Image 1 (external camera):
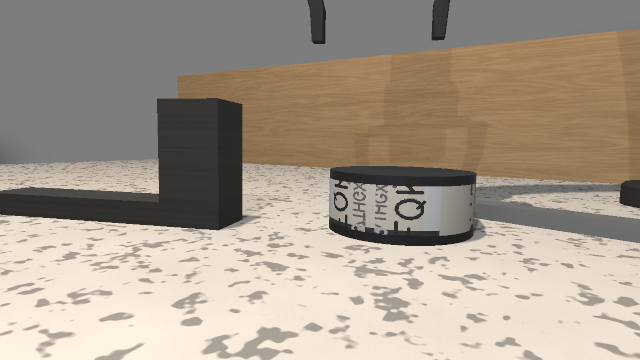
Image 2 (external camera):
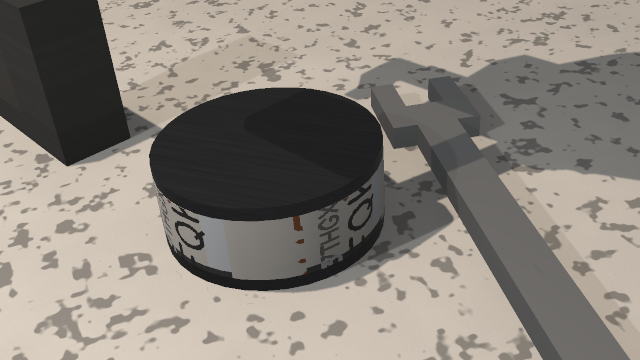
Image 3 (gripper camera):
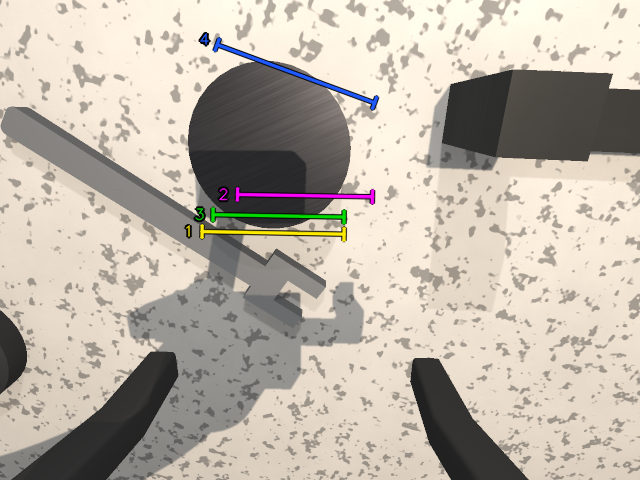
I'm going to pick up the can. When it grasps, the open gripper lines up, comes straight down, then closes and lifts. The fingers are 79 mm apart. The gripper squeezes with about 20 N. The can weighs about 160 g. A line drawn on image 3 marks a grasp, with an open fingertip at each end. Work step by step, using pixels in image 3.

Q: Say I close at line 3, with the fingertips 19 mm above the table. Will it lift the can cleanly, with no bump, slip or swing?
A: Open fingertips: (213, 214) and (344, 217)
Way in: clear.
The fingers overlap it by 16 mm from their tips.
They meet a corner or a slope.
That's too steep for friction to hold.
Answer: No
